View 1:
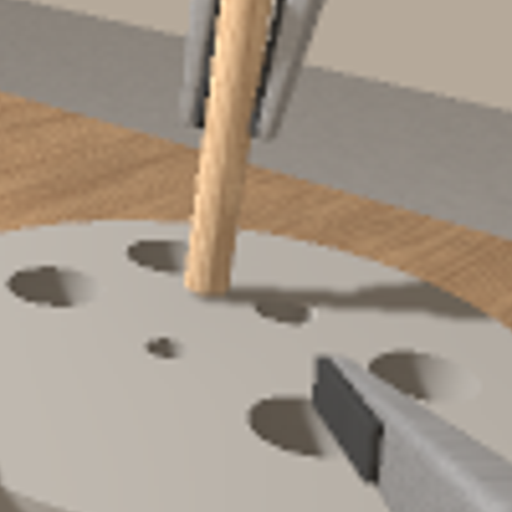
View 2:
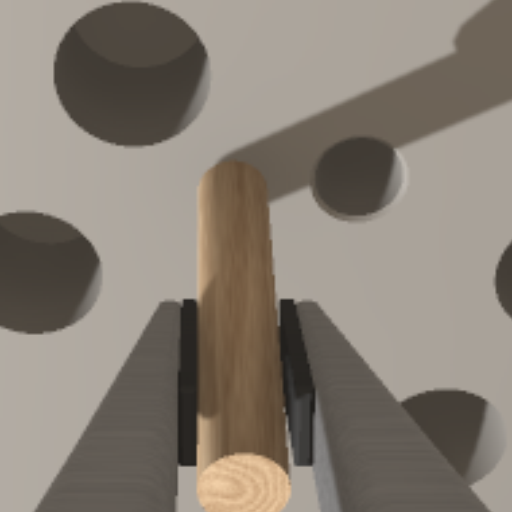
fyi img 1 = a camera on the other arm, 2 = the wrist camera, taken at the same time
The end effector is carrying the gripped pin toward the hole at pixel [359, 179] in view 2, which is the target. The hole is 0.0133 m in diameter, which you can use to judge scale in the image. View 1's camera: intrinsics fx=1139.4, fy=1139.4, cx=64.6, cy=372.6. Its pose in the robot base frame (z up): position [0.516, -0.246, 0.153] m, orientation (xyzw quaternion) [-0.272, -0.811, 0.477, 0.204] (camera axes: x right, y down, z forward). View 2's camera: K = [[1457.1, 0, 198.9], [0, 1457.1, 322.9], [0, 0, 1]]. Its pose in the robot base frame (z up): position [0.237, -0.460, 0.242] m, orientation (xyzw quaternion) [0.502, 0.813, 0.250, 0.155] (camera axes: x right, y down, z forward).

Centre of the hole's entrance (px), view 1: (285, 310)
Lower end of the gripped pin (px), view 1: (206, 285)
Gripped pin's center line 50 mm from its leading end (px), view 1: (236, 69)
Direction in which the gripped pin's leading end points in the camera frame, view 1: [-0.07, 0.88, 0.46]
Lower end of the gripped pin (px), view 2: (232, 191)
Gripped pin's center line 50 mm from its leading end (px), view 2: (240, 393)
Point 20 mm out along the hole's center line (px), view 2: (372, 249)
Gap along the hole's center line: 2 mm
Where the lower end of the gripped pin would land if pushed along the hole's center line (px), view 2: (232, 185)
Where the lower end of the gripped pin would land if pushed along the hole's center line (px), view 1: (205, 293)

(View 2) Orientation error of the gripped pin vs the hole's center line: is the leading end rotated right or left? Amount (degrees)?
0.0 deg

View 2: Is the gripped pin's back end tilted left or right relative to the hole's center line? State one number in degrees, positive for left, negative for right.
0.0

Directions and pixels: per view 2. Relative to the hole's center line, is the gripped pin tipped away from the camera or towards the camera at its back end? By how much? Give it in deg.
0.0 deg

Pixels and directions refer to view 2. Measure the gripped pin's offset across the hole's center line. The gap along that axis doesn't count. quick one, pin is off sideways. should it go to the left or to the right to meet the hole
to the right
